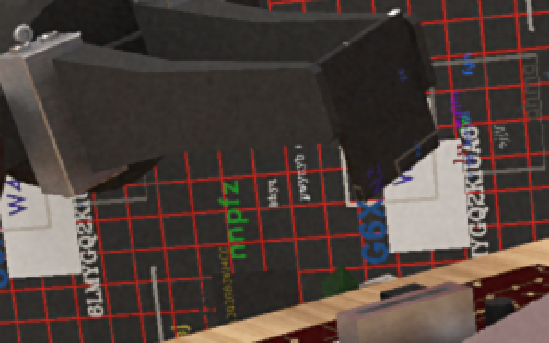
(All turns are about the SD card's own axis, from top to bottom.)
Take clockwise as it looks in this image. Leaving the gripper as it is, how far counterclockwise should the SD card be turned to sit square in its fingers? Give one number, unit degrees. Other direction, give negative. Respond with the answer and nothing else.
-0.4
